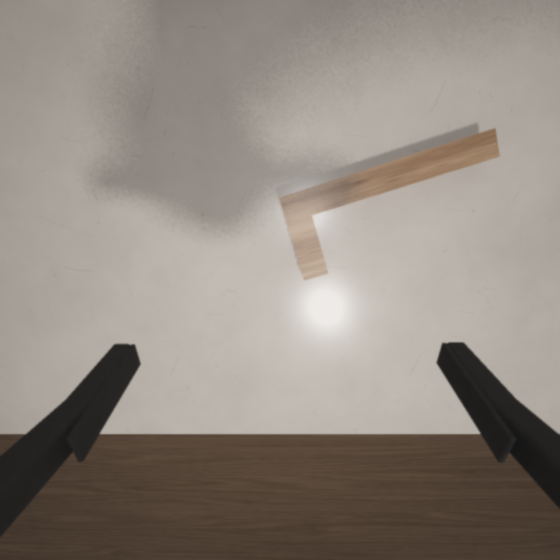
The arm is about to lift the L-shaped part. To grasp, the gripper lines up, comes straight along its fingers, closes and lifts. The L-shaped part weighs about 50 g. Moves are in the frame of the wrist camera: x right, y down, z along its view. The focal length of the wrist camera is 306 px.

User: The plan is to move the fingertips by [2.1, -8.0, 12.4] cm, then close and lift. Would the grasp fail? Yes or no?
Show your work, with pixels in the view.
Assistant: Open fingertips: [242, 209] and [381, 207]
Their height above the table: 1.6 cm
Way in: clear.
The fingers overlap it by 0.6 cm from their tips.
Width at the pads: 2.3 cm
Once gripped, the pads press on it about 15° from head-on.
Weight: about 50 g
Center of mass: [364, 195]
The pads can hold that.
Answer: No
